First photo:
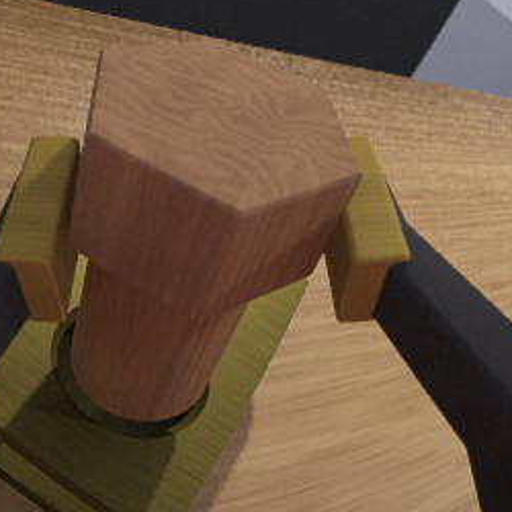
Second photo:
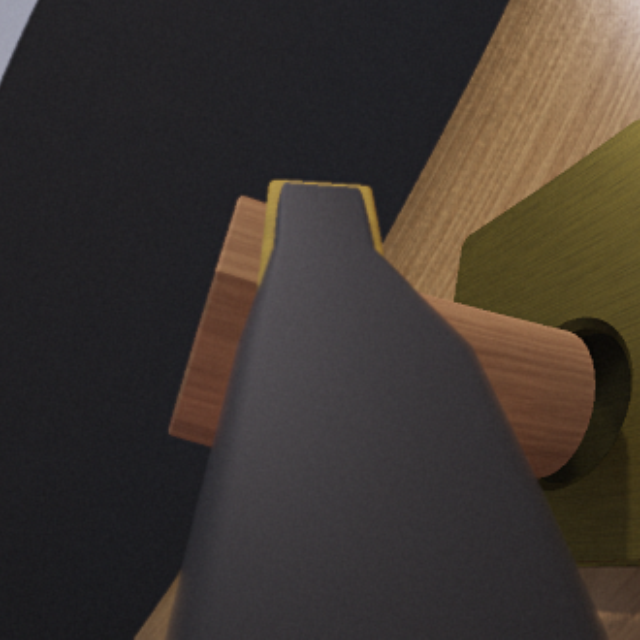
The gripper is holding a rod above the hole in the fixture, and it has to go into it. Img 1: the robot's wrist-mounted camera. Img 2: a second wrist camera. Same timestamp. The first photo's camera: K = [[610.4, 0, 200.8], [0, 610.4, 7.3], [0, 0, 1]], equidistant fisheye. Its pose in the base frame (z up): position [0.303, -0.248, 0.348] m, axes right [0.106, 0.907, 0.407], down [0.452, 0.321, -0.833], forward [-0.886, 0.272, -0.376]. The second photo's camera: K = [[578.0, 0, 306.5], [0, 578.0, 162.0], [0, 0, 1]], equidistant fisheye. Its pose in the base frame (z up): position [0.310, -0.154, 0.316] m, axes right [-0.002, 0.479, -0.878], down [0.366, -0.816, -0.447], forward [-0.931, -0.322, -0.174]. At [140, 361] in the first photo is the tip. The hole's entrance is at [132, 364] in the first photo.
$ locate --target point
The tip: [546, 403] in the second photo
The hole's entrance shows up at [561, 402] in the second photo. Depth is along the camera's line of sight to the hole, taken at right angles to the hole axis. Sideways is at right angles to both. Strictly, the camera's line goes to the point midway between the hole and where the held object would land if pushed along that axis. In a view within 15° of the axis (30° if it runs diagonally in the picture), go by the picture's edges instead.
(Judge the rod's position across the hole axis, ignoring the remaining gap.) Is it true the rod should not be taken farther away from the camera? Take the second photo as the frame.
No

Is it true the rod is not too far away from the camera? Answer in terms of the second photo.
Yes

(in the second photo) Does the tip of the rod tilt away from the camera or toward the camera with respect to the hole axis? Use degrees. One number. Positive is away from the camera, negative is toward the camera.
-7

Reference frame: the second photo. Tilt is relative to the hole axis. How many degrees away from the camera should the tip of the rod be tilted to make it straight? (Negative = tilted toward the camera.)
7°

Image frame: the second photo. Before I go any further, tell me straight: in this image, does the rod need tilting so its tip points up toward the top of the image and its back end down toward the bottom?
No

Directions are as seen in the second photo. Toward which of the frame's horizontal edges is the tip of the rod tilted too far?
Toward the top edge

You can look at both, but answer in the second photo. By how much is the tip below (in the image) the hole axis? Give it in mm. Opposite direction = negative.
1.3

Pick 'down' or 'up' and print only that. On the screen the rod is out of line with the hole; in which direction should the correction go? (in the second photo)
up
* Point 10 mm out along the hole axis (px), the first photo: [148, 343]
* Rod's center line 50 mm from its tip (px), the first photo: [193, 204]
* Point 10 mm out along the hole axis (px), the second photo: [528, 390]
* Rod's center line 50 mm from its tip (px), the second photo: [310, 351]
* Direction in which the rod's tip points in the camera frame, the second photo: [0.95, 0.31, 0.09]
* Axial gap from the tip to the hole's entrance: 5.4 mm
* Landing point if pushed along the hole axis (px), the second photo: [563, 409]
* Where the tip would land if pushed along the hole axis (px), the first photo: [132, 371]

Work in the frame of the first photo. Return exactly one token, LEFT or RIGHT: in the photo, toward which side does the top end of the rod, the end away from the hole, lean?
LEFT

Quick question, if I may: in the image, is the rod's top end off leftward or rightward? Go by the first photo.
It is off 9° leftward.
